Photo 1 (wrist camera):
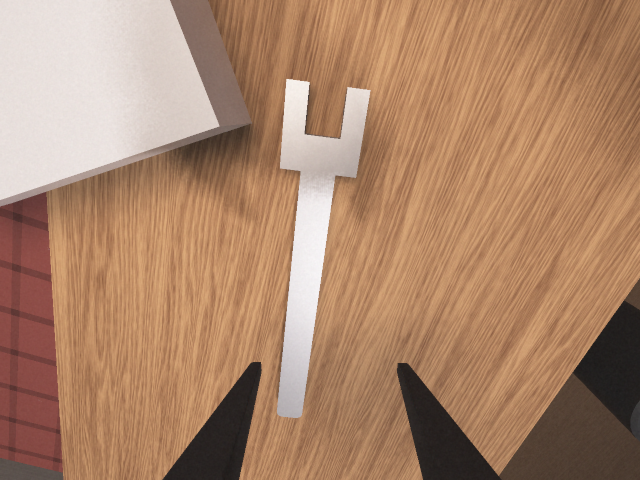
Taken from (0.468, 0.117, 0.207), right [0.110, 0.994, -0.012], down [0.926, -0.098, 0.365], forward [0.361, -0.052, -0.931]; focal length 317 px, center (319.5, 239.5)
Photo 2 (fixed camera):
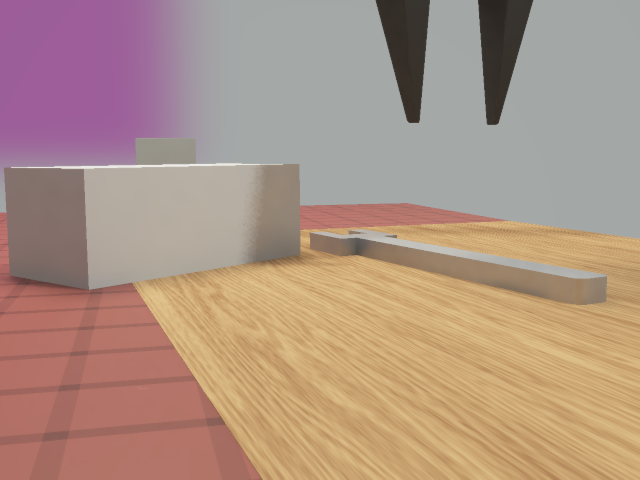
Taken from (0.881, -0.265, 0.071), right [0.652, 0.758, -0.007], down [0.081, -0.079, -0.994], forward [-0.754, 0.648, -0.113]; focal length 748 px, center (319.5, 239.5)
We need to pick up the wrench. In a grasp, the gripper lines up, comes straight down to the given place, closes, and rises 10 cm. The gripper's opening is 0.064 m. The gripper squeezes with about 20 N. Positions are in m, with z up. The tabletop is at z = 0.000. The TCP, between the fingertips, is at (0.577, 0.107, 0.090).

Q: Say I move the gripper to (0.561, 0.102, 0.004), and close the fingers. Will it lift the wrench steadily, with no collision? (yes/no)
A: yes
